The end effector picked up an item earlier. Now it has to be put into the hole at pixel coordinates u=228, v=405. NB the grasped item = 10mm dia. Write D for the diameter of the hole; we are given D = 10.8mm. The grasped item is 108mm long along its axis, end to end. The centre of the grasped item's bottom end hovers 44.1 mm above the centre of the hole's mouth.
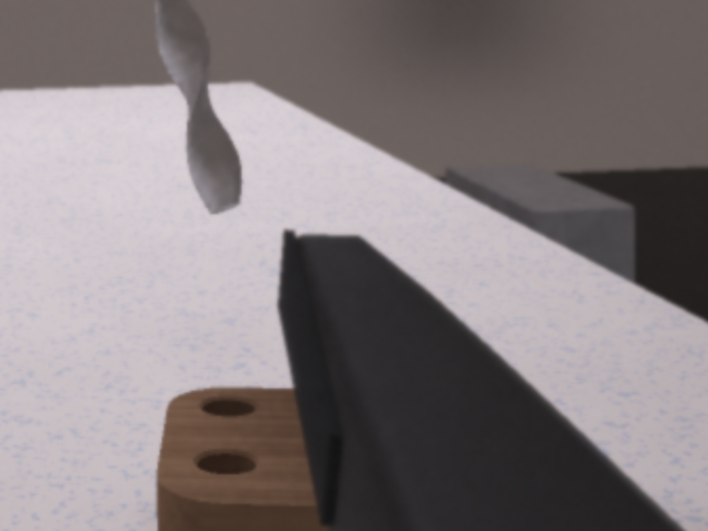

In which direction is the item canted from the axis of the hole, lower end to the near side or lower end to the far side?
near side

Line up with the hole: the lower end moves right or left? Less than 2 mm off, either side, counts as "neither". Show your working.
Lower end at (225, 208), hole at (228, 405)
Gap along the axis ≈ 44.1 mm
Pushed straight in, it lands at (228, 436)
Its miss has a component of 0.6 px left
Scale that way ≈ 5.11 px/mm
Offset = 0.6 / 5.11 = 0.1 mm
So: neither

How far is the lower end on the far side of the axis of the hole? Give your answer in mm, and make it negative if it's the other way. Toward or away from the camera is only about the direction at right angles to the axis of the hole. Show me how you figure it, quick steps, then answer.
Lower end at (225, 208), hole at (228, 405)
Gap along the axis ≈ 44.1 mm
Pushed straight in, it lands at (228, 436)
Its miss has a component of 31.0 px to the near side
Scale that way ≈ 1.83 px/mm
Offset = 31.0 / 1.83 = 16.9 mm
So: -16.9

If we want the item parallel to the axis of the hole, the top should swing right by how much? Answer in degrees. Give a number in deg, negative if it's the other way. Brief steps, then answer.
Lower end at (225, 208)
30 mm back along its center line: (187, 58)
If it were straight, that would be at (223, 50)
The difference has a component of 36.3 px left
At about 5.26 px/mm, that's 36.3 / 5.26 = 6.9 mm
Its top leans asin(6.9 / 30) = 13° that way, so its lower end points right
So: 13
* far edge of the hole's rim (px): (228, 396)
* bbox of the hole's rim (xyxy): [202, 396, 255, 415]
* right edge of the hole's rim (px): (255, 406)
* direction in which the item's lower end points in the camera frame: [0.22, 0.93, -0.28]
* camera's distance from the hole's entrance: 29.5 cm
